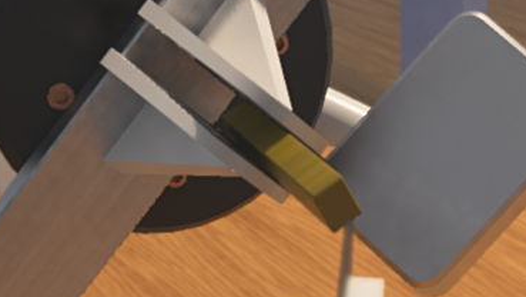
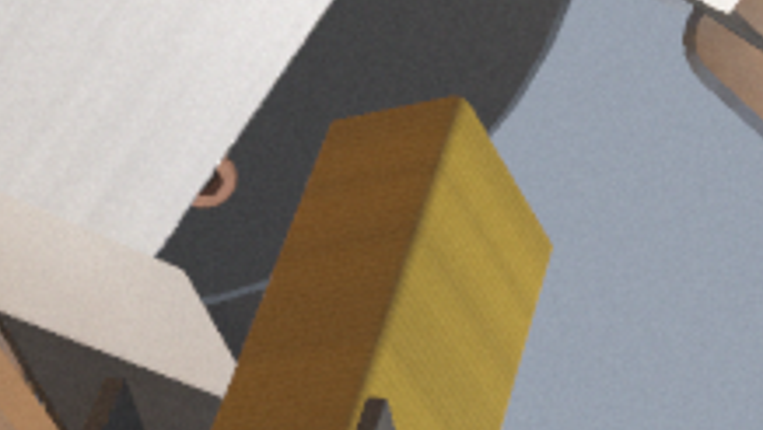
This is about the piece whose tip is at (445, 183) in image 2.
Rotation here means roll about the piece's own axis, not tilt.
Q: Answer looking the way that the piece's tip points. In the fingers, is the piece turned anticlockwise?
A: yes
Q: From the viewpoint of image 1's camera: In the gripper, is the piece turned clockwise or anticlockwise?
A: clockwise
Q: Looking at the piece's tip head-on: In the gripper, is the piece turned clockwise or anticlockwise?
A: clockwise
